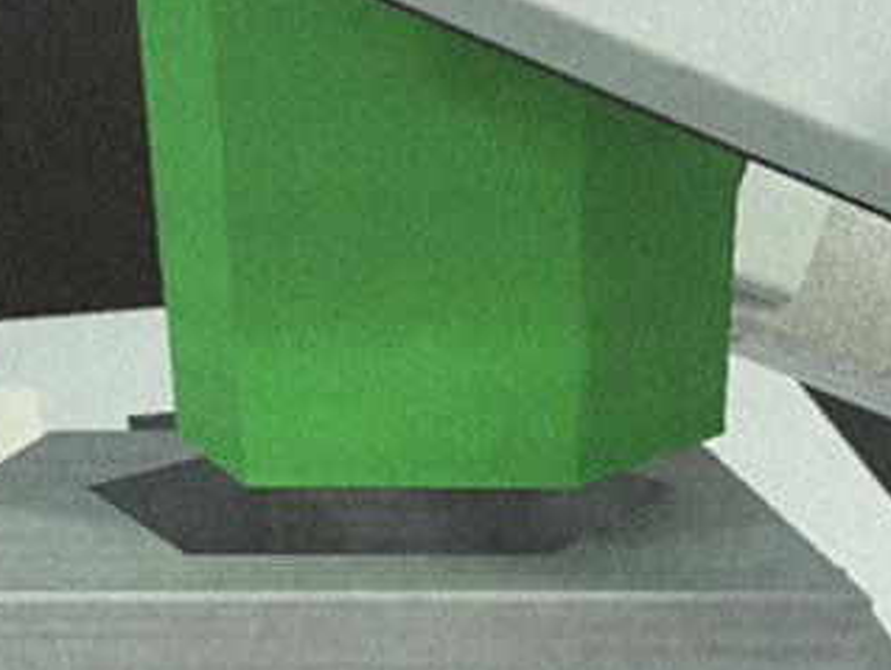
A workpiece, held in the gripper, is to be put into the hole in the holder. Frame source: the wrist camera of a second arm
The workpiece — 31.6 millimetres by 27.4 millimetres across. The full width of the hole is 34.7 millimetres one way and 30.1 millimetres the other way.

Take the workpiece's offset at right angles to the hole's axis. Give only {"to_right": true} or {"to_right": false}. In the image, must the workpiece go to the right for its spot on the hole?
{"to_right": false}
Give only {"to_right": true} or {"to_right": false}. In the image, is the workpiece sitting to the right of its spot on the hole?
{"to_right": true}
